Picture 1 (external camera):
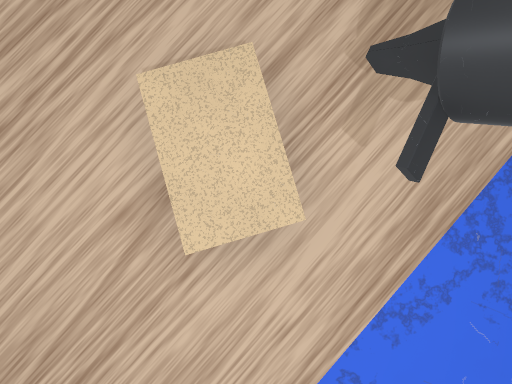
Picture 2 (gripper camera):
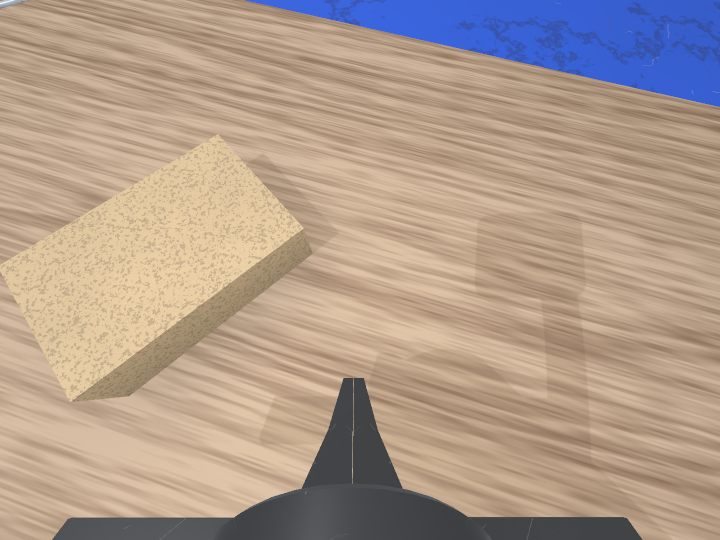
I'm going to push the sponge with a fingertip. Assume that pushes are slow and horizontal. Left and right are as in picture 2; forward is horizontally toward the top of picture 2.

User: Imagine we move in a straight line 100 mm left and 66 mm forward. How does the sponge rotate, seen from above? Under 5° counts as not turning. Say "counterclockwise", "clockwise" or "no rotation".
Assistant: no rotation

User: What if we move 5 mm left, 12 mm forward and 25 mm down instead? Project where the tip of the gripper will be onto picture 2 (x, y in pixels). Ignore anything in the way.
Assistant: [342, 360]

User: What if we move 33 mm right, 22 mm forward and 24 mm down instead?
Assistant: [421, 339]
